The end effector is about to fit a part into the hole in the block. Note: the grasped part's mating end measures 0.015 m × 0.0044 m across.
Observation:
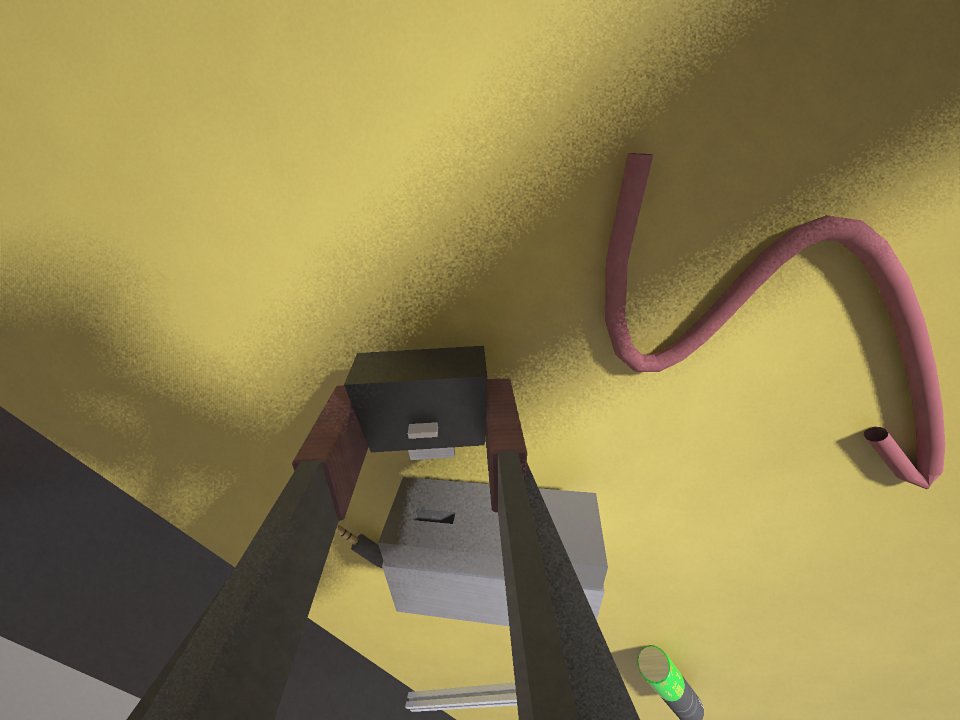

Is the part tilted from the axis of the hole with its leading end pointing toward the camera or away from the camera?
Away
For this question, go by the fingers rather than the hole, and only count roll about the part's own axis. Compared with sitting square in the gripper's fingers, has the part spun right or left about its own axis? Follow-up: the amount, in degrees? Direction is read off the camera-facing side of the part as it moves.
0°
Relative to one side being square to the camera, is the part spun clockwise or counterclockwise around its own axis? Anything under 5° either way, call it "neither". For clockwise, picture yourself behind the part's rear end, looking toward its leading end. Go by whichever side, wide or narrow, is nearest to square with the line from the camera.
Clockwise
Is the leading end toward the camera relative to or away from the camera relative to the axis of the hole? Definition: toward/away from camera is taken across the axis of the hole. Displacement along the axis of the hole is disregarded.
Away
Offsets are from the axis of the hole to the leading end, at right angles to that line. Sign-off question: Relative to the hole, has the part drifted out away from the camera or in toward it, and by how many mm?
Out away from the camera, 5.2 mm
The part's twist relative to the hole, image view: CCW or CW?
CCW
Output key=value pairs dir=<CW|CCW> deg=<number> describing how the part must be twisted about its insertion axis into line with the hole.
dir=CW deg=10
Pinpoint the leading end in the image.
(432,454)
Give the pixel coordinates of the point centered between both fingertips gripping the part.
(426,408)
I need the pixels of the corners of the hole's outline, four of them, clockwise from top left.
(415,508), (455,512), (453,524), (411,520)
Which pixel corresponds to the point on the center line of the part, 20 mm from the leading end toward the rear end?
(425,410)
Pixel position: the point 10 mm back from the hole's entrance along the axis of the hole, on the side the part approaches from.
(431,498)
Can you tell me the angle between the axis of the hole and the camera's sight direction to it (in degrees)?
36
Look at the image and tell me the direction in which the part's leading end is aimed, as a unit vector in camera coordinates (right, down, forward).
[0.04, 0.83, 0.56]
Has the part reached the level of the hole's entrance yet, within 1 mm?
No
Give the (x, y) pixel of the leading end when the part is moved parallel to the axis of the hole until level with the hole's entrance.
(439,502)
